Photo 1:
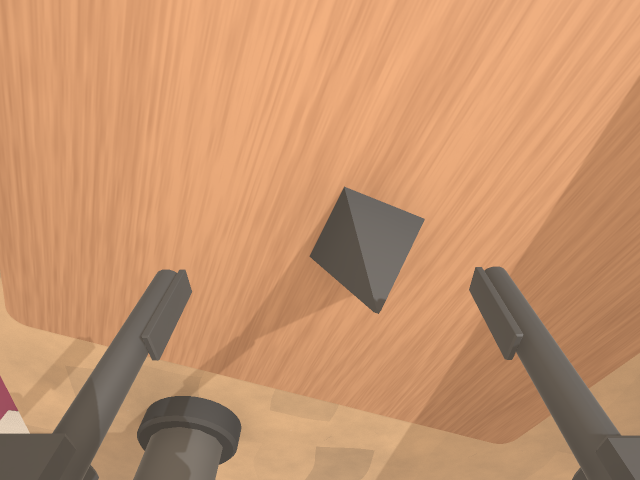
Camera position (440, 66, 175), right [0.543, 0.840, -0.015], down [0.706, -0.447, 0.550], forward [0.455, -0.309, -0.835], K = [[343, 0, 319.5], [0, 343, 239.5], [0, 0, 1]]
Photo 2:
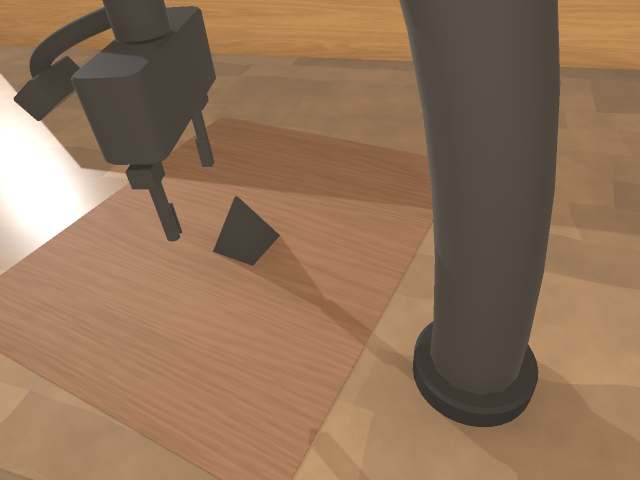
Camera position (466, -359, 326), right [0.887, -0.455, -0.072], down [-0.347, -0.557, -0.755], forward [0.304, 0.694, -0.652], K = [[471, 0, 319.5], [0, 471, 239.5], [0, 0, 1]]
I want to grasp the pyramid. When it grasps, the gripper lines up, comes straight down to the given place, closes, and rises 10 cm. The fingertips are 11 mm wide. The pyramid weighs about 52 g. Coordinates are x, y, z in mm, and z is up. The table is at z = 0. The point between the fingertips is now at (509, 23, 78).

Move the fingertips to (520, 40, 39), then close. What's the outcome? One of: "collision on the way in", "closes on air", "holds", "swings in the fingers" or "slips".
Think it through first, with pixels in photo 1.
Open fingertips: (260, 227) and (485, 224)
Their height above the table: 39 mm
Way in: clear.
Between the pads: nothing. They close 14 mm to the side of it.
Answer: closes on air

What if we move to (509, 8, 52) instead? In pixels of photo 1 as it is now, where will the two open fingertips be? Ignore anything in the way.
(183, 257) and (416, 255)

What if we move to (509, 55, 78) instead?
(256, 242) and (564, 239)

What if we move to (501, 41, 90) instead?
(199, 265) and (532, 262)
